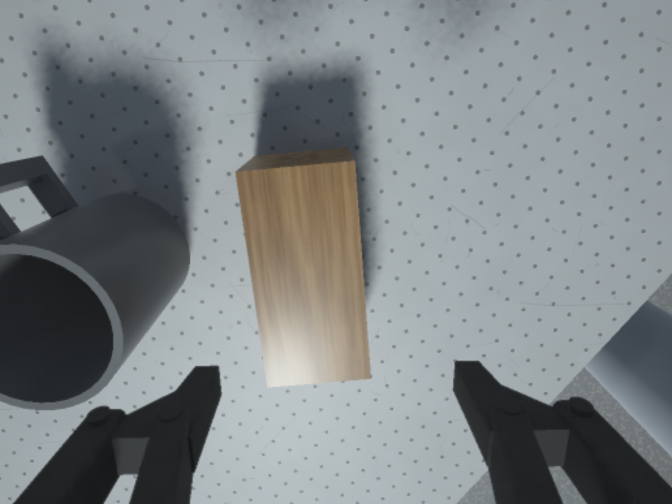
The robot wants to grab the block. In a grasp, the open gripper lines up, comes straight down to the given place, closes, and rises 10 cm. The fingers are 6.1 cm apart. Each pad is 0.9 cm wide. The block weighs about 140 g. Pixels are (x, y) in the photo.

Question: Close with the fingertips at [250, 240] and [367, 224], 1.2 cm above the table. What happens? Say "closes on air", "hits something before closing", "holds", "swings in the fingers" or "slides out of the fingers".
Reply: holds
